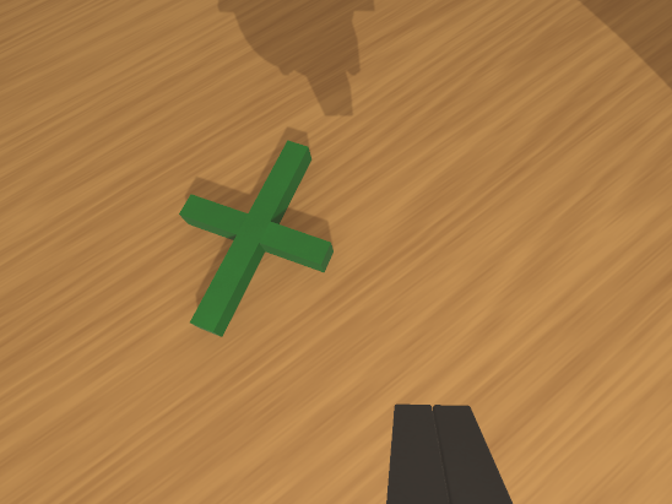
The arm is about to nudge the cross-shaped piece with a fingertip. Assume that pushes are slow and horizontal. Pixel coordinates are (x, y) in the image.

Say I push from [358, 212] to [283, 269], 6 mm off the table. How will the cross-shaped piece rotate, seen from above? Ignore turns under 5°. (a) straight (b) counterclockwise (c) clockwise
c
